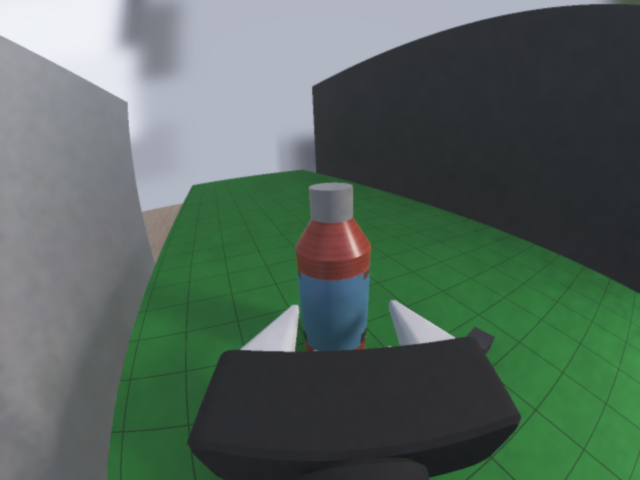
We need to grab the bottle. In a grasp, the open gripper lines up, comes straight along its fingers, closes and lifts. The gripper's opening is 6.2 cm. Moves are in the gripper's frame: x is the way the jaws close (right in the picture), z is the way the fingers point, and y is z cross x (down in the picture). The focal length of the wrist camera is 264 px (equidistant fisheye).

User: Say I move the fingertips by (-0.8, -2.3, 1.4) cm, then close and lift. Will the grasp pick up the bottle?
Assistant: Yes.

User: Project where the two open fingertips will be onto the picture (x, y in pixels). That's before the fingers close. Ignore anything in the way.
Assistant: (286, 269) and (376, 266)

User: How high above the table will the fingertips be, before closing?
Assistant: 8.0 cm

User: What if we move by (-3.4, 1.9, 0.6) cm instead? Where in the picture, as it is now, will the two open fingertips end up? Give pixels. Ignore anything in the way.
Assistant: (257, 324) and (339, 323)

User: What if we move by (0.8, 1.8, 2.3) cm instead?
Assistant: (312, 309) and (390, 305)

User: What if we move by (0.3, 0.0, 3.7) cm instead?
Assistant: (306, 281) and (382, 277)

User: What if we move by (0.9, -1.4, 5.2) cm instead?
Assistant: (313, 257) and (387, 254)

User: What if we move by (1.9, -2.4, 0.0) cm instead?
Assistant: (325, 277) and (420, 272)

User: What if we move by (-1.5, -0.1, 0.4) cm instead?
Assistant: (278, 304) and (367, 301)

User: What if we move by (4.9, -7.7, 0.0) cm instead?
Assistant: (373, 192) and (469, 192)

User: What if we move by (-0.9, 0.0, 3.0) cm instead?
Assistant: (290, 286) and (369, 283)
